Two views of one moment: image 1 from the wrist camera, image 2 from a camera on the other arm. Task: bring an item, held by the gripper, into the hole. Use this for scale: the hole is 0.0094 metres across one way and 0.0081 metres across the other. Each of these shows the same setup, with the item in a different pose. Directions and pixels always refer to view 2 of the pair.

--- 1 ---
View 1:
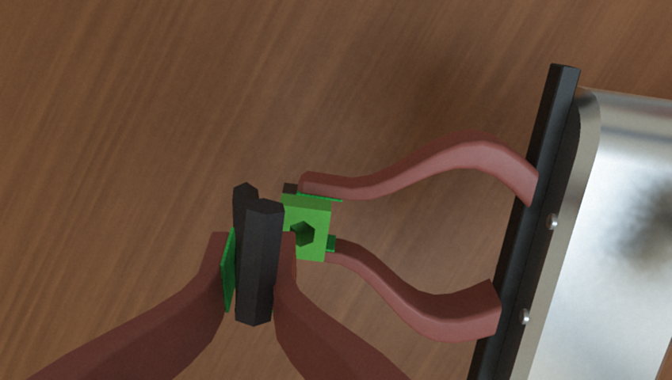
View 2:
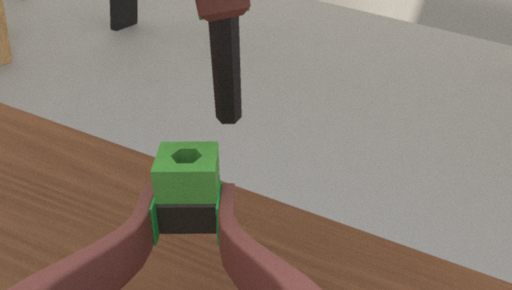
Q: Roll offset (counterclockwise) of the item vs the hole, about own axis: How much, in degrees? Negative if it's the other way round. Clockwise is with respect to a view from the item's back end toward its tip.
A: 0

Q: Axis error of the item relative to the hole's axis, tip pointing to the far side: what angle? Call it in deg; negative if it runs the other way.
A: +10

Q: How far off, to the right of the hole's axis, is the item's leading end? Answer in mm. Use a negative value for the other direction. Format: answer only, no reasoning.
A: +13.7

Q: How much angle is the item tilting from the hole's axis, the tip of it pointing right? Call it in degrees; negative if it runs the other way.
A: +2
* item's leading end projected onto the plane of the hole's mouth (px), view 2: x=229, y=125

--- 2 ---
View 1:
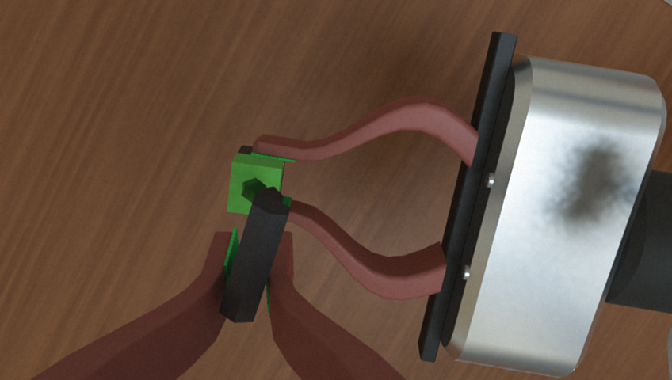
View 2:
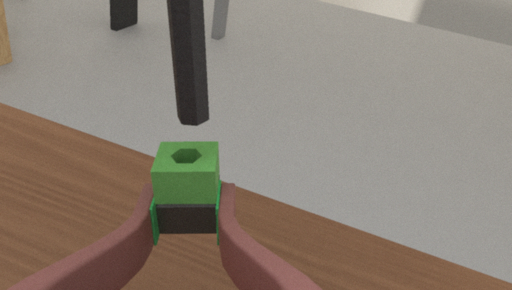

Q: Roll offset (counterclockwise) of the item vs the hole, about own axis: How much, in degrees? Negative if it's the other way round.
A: -10

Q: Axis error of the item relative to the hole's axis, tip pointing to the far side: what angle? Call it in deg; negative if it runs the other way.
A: 0

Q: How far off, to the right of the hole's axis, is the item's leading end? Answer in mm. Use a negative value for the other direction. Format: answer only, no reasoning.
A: +2.7

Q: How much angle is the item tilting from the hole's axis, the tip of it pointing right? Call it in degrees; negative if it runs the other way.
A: 0
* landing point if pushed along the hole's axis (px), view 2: x=197, y=168
